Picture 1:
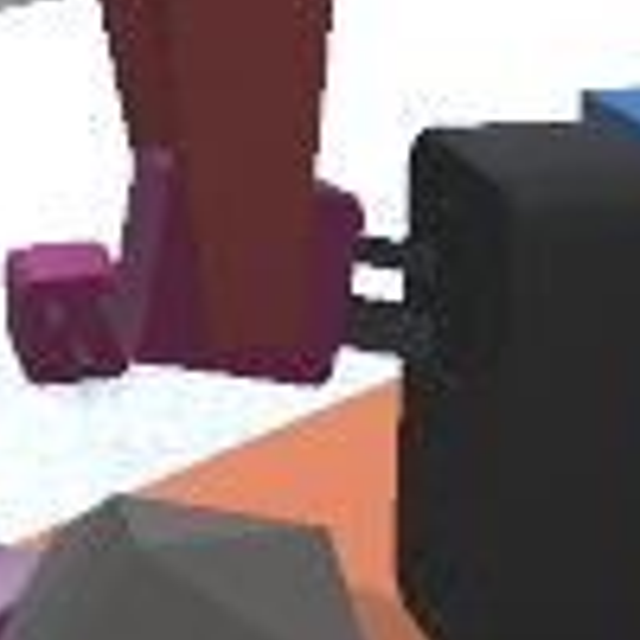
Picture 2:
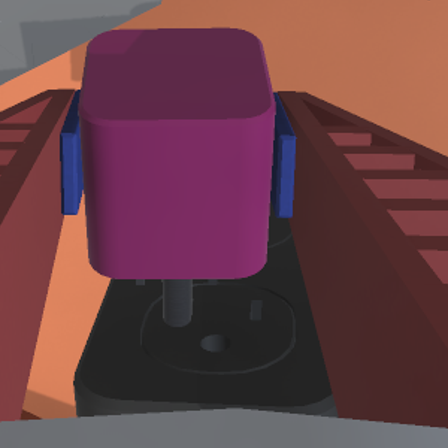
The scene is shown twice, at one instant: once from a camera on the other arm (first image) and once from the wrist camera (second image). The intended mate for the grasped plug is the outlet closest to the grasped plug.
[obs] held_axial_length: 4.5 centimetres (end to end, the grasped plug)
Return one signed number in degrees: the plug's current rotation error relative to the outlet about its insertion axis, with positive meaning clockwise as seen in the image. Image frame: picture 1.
-8
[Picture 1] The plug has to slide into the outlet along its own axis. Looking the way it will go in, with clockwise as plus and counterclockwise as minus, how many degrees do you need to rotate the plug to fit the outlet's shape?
+8°
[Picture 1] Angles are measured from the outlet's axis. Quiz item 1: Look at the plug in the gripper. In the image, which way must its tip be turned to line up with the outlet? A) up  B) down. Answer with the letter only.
A
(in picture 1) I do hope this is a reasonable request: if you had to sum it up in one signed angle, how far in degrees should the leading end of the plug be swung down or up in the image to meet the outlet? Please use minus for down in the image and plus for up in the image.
+14°
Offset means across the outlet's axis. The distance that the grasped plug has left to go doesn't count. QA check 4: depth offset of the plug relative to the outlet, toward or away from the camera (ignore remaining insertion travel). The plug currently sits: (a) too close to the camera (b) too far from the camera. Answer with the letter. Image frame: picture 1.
a
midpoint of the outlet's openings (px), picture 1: [449, 291]
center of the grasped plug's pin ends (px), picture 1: [426, 299]
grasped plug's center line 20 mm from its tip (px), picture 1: [299, 278]
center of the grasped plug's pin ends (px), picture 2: [176, 294]
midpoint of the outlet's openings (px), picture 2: [218, 324]
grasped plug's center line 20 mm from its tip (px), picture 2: [176, 202]
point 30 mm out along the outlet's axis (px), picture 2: [210, 165]
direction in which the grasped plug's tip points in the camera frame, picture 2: [0.03, 0.87, 0.50]
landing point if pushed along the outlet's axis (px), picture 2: [178, 328]
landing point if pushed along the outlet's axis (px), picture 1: [467, 296]
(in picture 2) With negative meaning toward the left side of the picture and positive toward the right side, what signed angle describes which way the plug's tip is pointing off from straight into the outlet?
-3°
